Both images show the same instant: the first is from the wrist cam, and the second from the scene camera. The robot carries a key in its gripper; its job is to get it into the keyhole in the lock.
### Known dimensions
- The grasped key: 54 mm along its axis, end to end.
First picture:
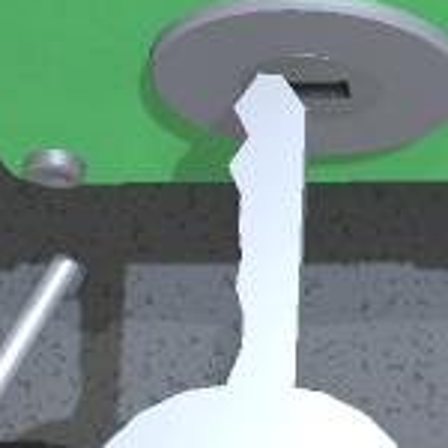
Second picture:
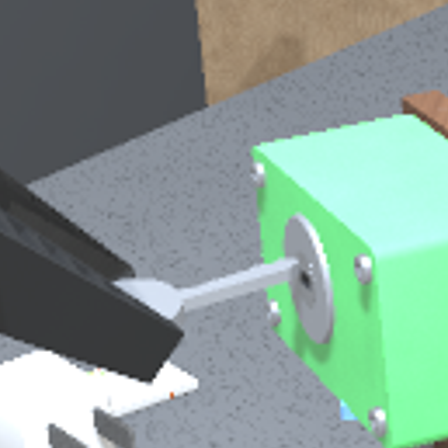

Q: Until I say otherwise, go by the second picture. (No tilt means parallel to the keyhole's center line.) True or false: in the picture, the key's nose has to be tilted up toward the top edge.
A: False
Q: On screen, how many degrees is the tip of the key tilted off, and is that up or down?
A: 3.2°, up
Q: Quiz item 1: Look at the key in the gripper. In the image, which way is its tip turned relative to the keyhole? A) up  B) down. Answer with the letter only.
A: A
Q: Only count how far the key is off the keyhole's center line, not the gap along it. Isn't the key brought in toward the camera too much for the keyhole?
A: No
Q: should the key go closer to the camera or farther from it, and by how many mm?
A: closer to the camera, 2 mm
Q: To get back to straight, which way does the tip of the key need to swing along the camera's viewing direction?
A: Away from the camera
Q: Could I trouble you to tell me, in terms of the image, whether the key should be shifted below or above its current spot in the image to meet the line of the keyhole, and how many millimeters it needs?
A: Below, 3 mm
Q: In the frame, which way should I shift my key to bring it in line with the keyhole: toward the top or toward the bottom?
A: bottom
